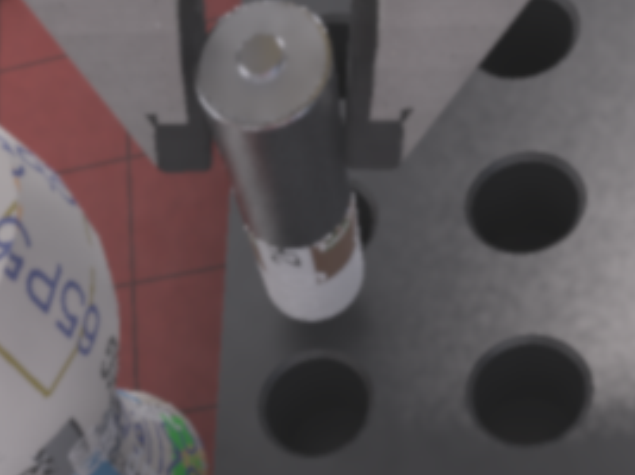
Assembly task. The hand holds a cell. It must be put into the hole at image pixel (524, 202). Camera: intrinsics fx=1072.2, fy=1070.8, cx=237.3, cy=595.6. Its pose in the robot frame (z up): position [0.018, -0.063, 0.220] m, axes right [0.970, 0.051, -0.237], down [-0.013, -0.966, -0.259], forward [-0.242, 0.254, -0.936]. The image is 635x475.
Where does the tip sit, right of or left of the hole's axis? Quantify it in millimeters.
31.6 mm left
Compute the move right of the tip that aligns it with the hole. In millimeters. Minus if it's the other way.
31.6
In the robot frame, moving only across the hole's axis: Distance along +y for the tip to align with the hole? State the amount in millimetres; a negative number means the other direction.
13.4
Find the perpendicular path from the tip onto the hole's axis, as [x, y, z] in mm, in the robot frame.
[30.2, 13.4, 0.0]
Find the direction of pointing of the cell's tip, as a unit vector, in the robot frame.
[-0.07, 0.12, -0.99]
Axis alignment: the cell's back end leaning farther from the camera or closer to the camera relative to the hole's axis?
closer
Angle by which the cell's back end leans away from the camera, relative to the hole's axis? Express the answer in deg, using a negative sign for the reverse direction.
-7
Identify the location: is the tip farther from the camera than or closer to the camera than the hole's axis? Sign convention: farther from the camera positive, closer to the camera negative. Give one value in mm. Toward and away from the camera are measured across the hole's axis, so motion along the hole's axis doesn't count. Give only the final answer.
-9.6
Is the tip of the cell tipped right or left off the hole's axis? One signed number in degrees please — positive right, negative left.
-3
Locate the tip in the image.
(314, 274)
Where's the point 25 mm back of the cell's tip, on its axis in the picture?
(293, 188)
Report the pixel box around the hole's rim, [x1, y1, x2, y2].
[471, 156, 579, 249]
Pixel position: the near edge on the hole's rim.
(532, 248)
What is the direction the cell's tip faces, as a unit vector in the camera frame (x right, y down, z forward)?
[0.17, 0.14, 0.97]
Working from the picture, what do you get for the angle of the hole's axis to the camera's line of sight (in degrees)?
35
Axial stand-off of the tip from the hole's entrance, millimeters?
6.8 mm
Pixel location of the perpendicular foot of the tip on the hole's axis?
(525, 173)
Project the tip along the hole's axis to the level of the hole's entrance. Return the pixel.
(321, 299)
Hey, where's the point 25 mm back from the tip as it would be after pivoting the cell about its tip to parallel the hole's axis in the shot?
(280, 166)
